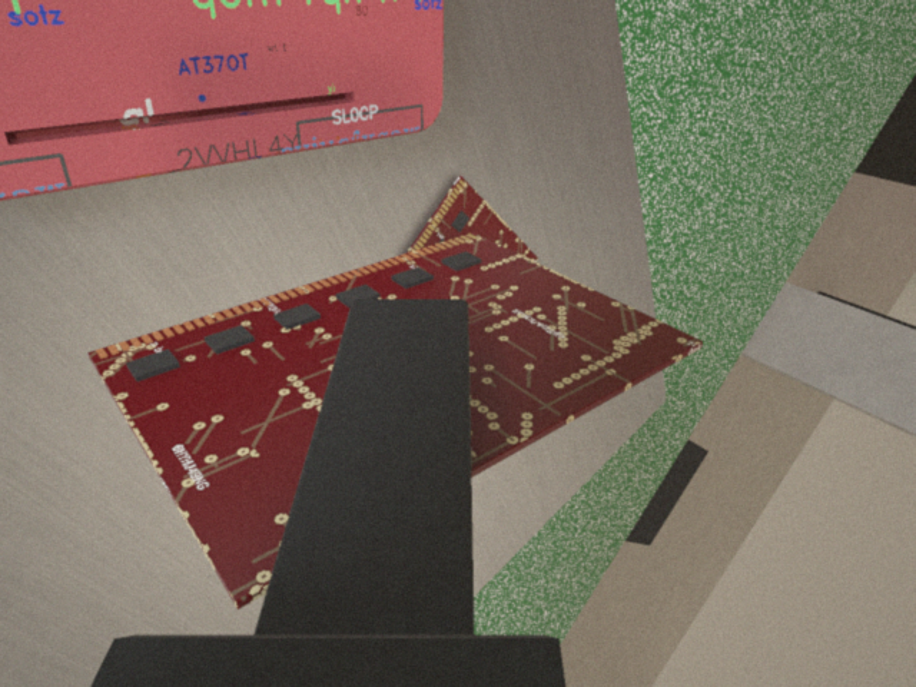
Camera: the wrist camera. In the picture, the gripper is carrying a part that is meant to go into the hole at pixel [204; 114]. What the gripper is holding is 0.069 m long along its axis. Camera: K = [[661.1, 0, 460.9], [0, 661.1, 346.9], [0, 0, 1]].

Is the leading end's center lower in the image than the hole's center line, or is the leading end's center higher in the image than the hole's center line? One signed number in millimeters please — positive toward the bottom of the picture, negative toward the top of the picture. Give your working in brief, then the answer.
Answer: Leading end at [312, 285], hole at [204, 114]
Gap along the axis ≈ 65.5 mm
Pushed straight in, it lands at [203, 204]
Its miss has a component of 88.1 px toward the bottom of the picture
Scale that way ≈ 3.64 px/mm
Offset = 88.1 / 3.64 = 24.2 mm
=> 24.2

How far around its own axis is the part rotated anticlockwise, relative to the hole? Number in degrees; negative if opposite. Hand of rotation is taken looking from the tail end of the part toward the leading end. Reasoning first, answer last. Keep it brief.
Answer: Across its leading end, its midline runs from [101, 351] to [465, 237]
Matched to the hole, that would run from [100, 346] to [465, 241]
So it's rolled about 1° anticlockwise
=> 1

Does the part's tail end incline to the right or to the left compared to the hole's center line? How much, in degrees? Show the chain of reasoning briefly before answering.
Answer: Leading end at [312, 285]
50 mm back along its center line: [450, 388]
If it were straight, that would be at [450, 388]
The difference has a component of 0.0 px to the left
At about 5.07 px/mm, that's 0.0 / 5.07 = 0.0 mm
Its tail end leans asin(0.0 / 50) = 0° that way
=> 0°

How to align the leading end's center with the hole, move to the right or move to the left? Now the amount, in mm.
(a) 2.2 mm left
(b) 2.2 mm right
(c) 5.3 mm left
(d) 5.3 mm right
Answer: d
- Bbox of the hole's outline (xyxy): [8, 91, 351, 144]
